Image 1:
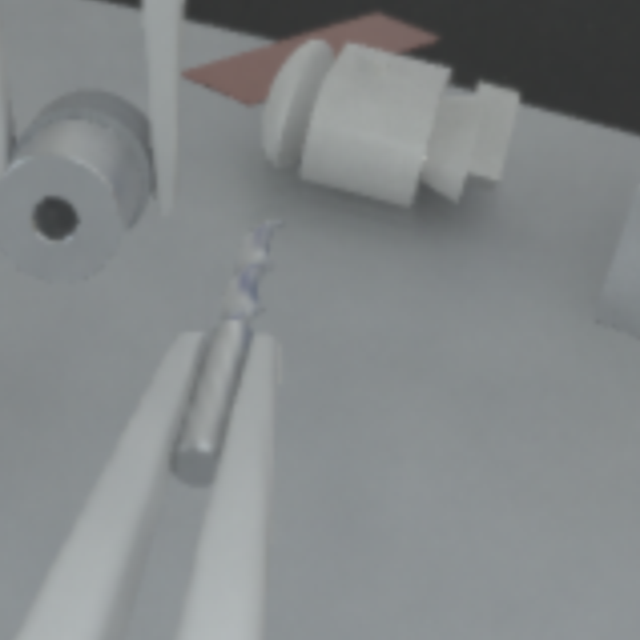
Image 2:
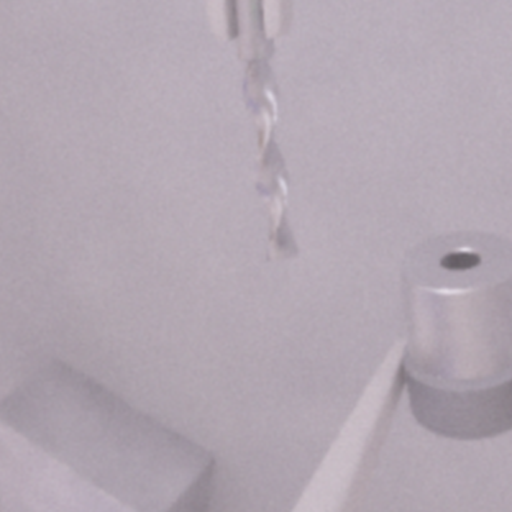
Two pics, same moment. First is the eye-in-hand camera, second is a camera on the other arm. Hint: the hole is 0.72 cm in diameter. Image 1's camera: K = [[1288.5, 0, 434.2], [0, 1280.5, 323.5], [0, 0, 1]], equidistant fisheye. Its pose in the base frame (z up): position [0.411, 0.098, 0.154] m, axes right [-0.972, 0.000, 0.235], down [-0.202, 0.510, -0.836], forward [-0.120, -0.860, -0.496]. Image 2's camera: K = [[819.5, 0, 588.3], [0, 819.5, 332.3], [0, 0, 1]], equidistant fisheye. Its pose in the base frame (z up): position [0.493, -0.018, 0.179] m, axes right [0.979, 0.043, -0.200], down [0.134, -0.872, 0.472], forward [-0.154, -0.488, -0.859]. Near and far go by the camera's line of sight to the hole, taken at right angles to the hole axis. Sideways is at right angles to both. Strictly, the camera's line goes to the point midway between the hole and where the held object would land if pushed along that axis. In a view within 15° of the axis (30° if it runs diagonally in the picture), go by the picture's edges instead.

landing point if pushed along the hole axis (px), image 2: [283, 258]
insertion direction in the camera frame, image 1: [-0.05, -0.44, 0.90]
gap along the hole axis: 0.3 mm

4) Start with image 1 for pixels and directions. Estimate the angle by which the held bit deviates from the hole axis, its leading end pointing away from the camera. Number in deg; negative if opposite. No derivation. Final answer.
-1
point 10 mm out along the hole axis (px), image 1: [39, 245]
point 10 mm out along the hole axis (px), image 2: [455, 205]

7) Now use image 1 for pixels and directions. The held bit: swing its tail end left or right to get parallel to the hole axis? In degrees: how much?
right, 2°
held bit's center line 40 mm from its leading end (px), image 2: [254, 38]
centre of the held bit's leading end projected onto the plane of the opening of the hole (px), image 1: [265, 228]
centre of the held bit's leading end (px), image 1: [265, 229]
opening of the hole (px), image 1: [54, 220]
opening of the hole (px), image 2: [460, 258]
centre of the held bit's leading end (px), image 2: [282, 256]
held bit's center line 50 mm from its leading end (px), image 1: [218, 392]
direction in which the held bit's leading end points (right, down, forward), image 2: [-0.04, 0.84, 0.55]
